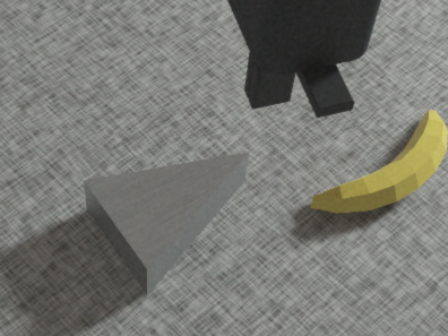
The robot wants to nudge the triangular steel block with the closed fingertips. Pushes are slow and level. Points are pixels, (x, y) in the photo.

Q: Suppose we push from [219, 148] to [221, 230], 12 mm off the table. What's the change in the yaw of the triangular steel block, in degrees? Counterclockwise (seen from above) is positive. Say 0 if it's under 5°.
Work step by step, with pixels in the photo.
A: In the photo, it goes mostly down.
The center of mass is at [160, 213].
The push's line passes right of the center of mass.
Pushing down, right of the center of mass, turns it clockwise.
Answer: -45
